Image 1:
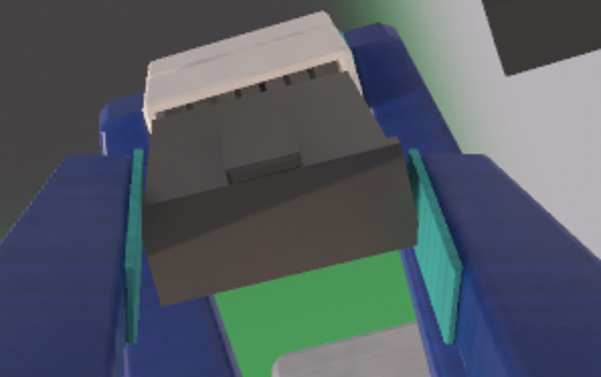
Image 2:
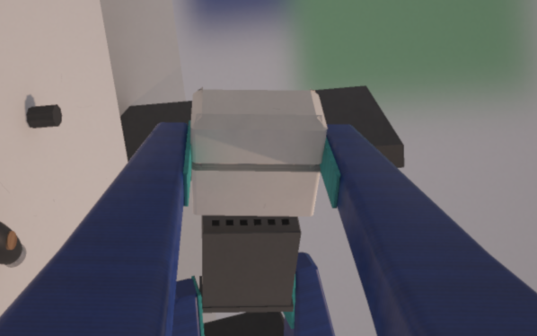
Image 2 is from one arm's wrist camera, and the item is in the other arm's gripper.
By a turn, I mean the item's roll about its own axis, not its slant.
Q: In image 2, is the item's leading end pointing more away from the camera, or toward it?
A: Toward
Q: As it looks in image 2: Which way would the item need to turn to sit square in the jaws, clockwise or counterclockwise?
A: Counterclockwise
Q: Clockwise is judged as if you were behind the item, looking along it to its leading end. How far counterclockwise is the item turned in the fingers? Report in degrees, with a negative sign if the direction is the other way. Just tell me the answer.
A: 14.5
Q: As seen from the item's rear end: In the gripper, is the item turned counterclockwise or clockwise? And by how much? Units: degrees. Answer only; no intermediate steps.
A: Counterclockwise, 14.5 degrees
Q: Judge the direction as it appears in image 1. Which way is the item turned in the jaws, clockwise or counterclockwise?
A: Counterclockwise
